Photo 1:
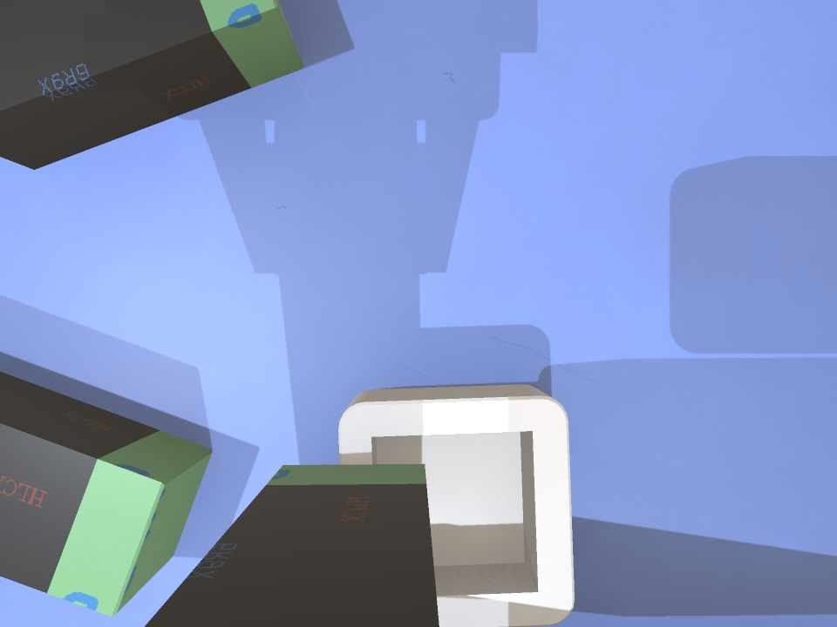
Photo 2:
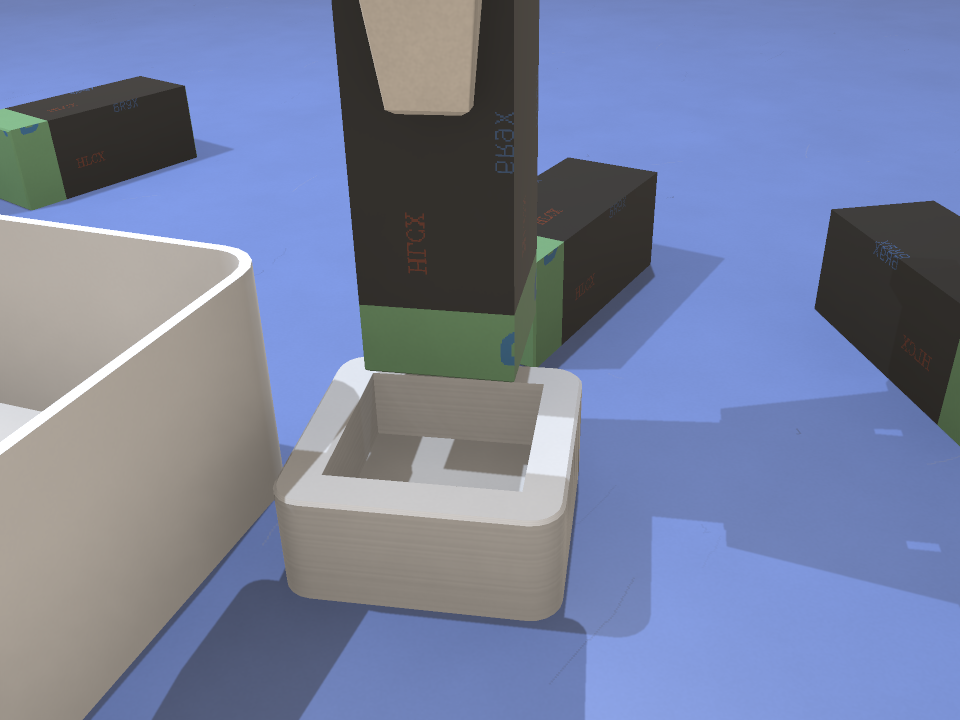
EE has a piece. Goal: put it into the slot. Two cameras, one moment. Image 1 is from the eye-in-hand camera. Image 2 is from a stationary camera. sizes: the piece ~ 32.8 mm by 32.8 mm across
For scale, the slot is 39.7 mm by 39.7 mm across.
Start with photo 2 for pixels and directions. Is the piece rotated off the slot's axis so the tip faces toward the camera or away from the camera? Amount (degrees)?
0.0 deg
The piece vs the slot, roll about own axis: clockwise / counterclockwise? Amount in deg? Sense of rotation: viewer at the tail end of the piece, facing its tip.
Clockwise, 1.7 deg
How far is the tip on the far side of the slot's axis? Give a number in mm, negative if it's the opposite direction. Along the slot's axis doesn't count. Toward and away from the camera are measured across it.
+23.6
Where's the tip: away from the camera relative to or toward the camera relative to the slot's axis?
Away
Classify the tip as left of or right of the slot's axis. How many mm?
Right, 3.9 mm
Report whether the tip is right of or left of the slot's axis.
Right
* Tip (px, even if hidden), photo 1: [354, 534]
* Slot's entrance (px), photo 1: [454, 514]
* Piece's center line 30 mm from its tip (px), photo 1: [338, 598]
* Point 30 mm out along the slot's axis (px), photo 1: [466, 568]
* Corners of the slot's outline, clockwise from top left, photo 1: [371, 436], [532, 431], [538, 592], [376, 598]
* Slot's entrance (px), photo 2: [440, 426]
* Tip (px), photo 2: [454, 341]
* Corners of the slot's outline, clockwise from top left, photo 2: [373, 372], [543, 384], [522, 491], [321, 474]
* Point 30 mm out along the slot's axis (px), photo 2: [434, 298]
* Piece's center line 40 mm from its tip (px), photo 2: [448, 172]
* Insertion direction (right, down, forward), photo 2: [0.02, 0.87, 0.50]
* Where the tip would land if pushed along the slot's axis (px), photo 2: [455, 369]
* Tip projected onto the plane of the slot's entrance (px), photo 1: [357, 522]
